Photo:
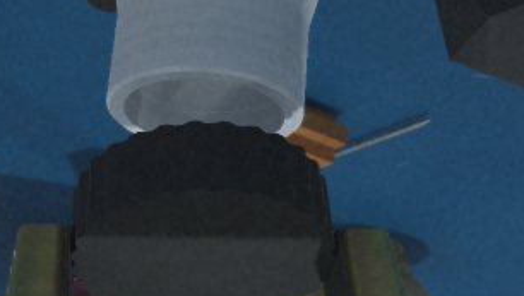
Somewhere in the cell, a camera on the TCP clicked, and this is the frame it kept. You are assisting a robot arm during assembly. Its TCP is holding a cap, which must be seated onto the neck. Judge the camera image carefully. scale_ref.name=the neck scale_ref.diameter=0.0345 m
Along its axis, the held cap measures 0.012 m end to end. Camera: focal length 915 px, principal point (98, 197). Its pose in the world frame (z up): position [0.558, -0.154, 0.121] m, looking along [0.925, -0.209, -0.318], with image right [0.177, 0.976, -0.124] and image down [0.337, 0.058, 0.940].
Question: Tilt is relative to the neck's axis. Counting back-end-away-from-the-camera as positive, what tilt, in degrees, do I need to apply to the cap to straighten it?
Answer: 17 degrees

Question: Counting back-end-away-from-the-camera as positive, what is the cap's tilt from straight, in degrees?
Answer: -17 degrees

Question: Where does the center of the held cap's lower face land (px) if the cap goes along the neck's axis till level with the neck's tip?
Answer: (208, 100)

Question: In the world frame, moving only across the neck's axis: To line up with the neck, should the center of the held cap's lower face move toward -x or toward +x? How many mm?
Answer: +x, 6.1 mm

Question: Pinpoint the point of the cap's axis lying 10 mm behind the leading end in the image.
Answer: (201, 254)

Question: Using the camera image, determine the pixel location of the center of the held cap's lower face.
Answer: (198, 201)

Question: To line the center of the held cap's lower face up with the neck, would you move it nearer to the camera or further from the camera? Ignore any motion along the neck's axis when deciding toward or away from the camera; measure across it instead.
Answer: Further

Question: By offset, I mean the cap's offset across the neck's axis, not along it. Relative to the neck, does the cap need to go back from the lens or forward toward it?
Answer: Back from the lens, 6.2 mm.

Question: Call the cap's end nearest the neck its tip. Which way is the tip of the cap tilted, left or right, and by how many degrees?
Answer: Left, 7 degrees

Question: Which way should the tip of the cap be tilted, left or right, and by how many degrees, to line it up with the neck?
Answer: Right, 7 degrees

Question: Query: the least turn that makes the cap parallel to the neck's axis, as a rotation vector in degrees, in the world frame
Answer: [8, 16, 0]

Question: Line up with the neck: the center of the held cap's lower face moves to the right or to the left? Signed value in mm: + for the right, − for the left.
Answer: -0.6

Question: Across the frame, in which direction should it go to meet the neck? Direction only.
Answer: left

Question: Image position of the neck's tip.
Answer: (203, 115)

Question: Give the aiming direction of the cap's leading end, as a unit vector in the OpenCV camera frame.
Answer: [0.03, -0.81, 0.58]

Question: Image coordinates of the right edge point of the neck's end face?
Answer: (298, 123)

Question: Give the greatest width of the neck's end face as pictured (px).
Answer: 189 px

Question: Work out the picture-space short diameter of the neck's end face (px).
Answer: 78 px

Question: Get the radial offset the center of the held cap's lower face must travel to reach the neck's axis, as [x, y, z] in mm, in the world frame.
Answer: [6.1, -1.3, 0.0]
